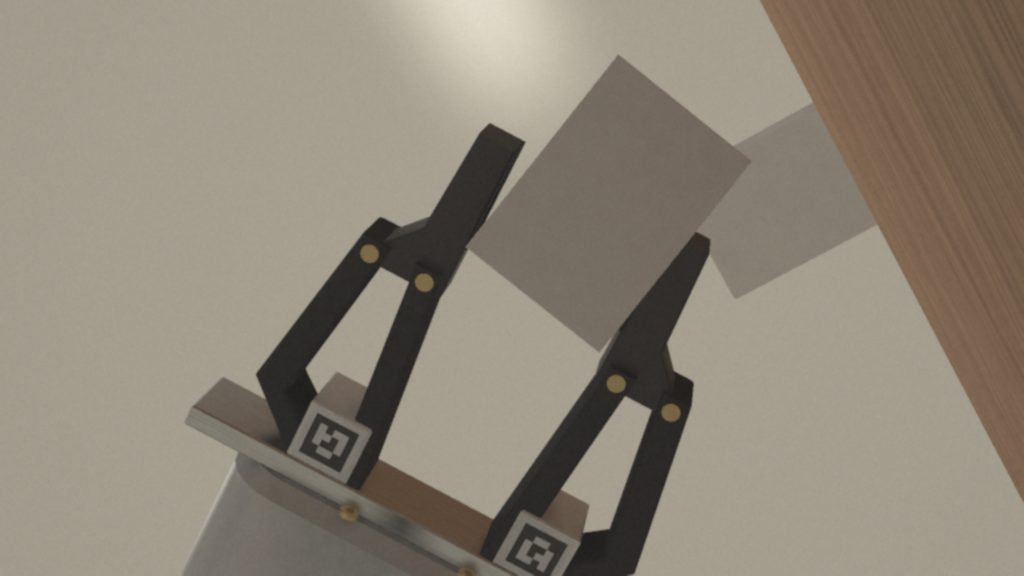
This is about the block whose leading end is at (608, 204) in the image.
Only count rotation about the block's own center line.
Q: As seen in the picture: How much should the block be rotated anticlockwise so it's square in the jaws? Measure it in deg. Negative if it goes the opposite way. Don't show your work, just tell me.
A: 11
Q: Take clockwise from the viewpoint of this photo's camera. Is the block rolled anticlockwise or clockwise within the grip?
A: Clockwise
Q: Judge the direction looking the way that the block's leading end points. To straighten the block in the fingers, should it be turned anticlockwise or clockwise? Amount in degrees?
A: Clockwise, 11 degrees
